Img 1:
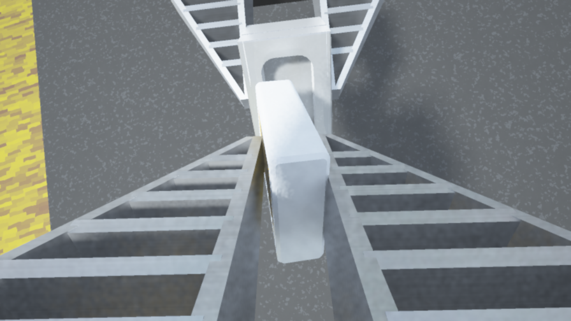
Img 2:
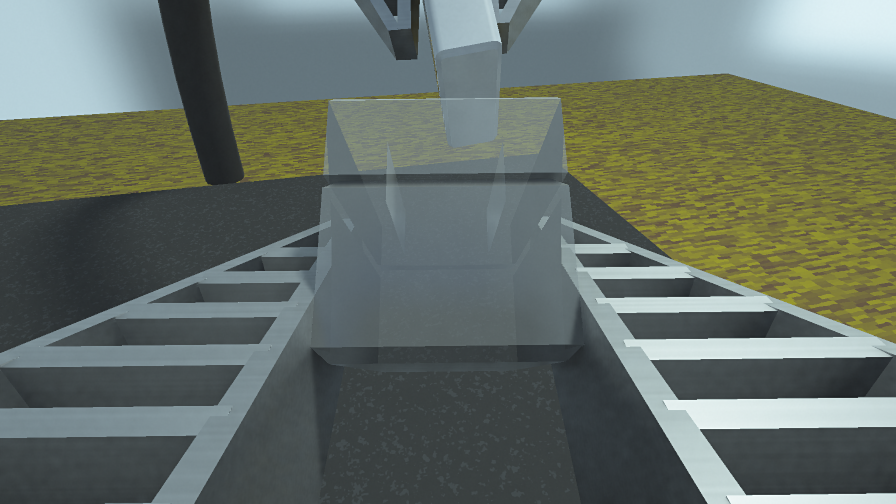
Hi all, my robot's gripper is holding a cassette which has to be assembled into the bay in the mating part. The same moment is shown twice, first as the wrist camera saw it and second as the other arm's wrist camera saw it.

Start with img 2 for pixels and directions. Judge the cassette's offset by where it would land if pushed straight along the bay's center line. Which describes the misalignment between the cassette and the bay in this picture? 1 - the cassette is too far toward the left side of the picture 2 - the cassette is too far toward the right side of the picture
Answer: 2

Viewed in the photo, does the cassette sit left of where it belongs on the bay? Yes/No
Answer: No

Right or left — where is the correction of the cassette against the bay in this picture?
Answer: Left

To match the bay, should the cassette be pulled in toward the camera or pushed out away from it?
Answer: Pushed out

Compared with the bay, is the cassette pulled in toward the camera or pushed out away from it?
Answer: Pulled in

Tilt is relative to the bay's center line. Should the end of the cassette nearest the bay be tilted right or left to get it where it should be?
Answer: left

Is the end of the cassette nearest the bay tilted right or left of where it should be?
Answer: right
